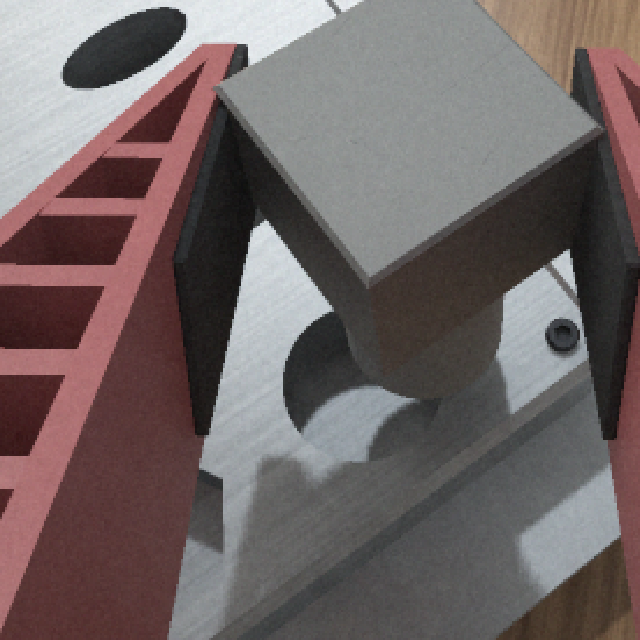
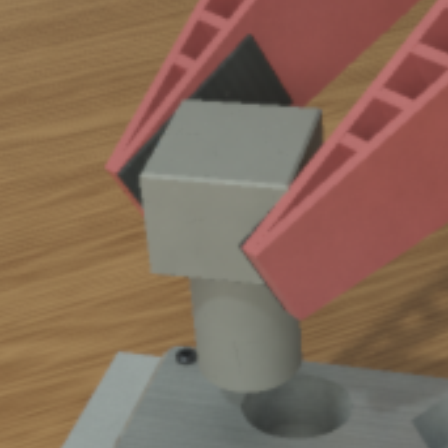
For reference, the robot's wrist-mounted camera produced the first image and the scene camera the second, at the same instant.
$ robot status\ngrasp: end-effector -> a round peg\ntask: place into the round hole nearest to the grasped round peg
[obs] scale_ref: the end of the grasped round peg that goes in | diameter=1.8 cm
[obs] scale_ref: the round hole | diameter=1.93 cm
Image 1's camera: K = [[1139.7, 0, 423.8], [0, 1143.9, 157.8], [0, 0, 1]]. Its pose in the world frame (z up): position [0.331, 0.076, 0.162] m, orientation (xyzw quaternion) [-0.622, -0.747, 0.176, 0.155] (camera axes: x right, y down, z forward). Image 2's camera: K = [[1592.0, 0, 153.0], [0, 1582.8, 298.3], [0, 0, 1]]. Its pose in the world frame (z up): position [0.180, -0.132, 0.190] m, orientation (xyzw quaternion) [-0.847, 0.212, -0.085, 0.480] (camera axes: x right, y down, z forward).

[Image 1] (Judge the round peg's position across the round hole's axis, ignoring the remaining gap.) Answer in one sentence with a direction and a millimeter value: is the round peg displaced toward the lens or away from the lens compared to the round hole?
It is displaced 4 mm away from the lens.
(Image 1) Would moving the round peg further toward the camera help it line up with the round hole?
Yes
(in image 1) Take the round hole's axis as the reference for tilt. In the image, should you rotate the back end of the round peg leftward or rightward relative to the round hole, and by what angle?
Rightward, 2.6°
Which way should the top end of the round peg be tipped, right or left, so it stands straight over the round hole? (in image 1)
It should be tipped right.
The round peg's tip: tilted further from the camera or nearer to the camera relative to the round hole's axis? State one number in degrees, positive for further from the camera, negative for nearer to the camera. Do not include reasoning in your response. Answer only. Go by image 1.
-5.0
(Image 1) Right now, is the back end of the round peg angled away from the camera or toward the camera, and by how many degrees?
Away from the camera, 5.0 degrees
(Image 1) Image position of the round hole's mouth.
(362, 380)
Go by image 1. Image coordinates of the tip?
(424, 324)
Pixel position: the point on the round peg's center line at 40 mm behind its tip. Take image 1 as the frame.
(406, 134)
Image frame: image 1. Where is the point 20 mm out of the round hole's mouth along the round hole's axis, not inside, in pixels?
(355, 326)
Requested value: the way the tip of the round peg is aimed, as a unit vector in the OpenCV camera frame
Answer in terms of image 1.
[0.04, 0.53, 0.85]
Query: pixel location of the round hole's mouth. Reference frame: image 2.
(297, 405)
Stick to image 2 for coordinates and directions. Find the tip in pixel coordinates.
(250, 358)
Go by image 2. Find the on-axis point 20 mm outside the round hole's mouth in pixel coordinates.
(295, 308)
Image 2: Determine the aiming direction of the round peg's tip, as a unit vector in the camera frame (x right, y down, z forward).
[0.10, 0.80, 0.60]
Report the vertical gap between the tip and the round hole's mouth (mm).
8 mm
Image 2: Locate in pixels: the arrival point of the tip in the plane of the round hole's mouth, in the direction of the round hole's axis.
(251, 396)
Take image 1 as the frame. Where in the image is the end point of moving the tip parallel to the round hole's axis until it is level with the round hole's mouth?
(423, 346)
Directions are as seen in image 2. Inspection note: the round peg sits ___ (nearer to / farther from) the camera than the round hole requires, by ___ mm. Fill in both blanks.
Farther from, 3 mm
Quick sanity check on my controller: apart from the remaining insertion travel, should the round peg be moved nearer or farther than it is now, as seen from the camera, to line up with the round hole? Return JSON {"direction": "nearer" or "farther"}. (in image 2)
{"direction": "nearer"}
